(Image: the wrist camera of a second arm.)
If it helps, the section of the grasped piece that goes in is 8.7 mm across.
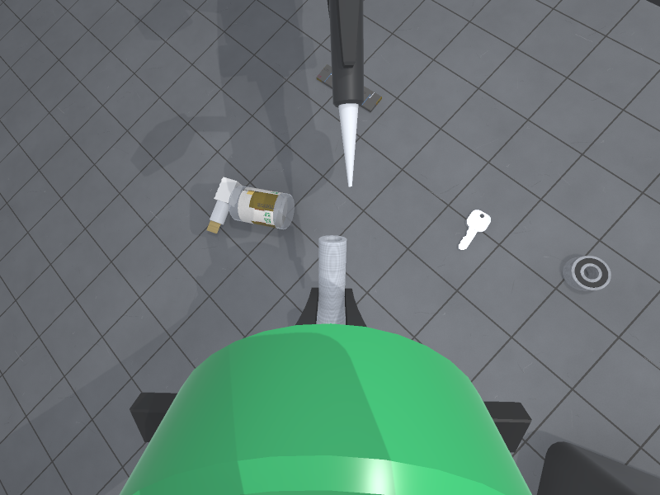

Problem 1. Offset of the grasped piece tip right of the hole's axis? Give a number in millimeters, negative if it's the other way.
7.6

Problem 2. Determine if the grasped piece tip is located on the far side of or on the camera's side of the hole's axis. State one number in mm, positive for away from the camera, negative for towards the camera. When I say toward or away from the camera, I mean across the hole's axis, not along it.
3.4

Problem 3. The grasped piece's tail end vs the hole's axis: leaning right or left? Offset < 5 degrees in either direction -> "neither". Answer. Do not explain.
neither

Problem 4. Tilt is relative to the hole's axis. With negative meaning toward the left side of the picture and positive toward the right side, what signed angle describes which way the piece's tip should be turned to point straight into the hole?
-4°
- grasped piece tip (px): x=350, y=186
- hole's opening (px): x=332, y=238
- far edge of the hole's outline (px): x=333, y=236
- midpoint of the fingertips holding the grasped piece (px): x=345, y=73
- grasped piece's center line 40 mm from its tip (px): x=348, y=90
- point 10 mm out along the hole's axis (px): x=333, y=218
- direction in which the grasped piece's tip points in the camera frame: [0.05, 0.95, 0.30]
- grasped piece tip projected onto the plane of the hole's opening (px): x=348, y=237
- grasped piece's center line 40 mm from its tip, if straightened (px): x=353, y=90
